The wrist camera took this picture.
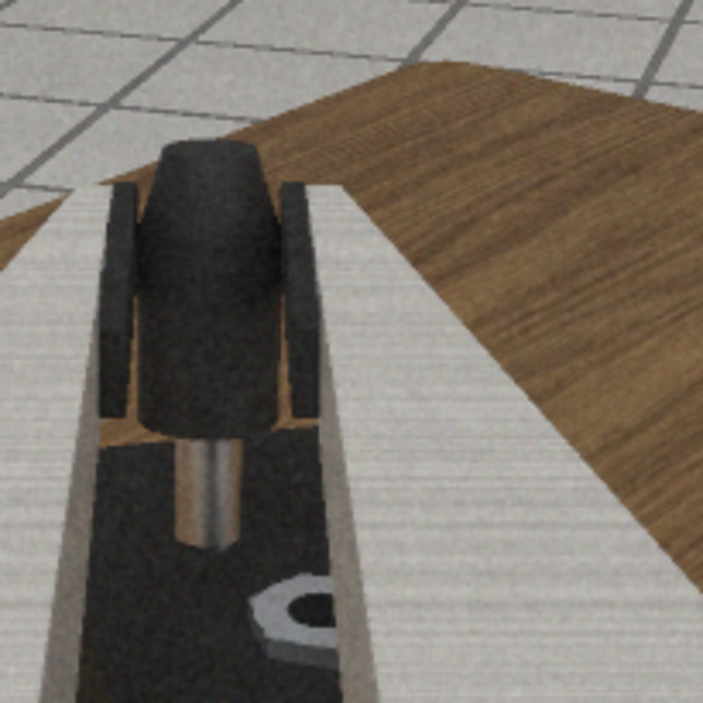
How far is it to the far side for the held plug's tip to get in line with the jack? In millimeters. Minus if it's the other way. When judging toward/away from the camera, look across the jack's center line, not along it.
0.4
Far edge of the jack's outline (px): (321, 592)
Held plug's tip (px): (207, 543)
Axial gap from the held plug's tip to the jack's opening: 6.4 mm
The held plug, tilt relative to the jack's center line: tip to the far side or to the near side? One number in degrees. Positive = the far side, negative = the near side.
-6
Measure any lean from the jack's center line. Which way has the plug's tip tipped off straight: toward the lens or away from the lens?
Toward the lens, by 6°.
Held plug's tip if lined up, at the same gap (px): (323, 542)
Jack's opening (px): (322, 610)
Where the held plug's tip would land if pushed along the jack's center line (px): (207, 611)
